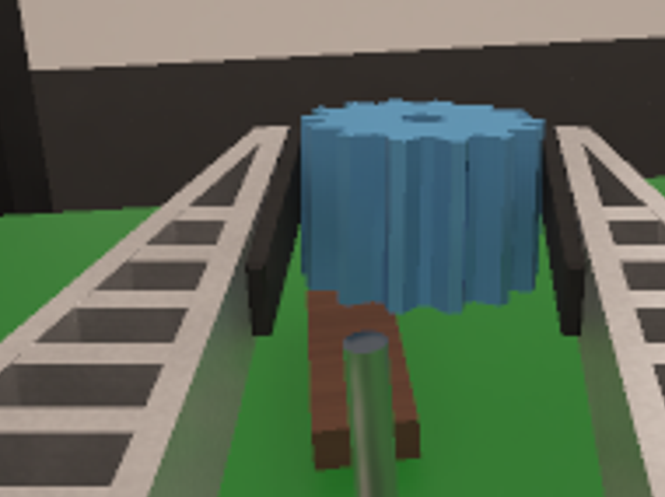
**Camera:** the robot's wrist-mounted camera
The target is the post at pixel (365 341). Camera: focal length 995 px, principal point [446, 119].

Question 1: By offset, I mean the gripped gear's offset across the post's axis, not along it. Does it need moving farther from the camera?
No.
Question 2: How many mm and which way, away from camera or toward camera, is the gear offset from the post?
11 mm away from the camera.
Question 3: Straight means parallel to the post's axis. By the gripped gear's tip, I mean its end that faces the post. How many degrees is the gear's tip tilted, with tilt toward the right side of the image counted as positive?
-4.5°
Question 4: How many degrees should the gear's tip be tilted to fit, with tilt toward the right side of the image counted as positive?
4.5°
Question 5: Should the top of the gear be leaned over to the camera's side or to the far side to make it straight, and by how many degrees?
To the camera's side, 6.1 degrees.
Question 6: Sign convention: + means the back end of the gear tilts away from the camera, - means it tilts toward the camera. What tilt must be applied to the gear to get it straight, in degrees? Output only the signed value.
-6.1
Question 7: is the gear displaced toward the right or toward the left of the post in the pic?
toward the right
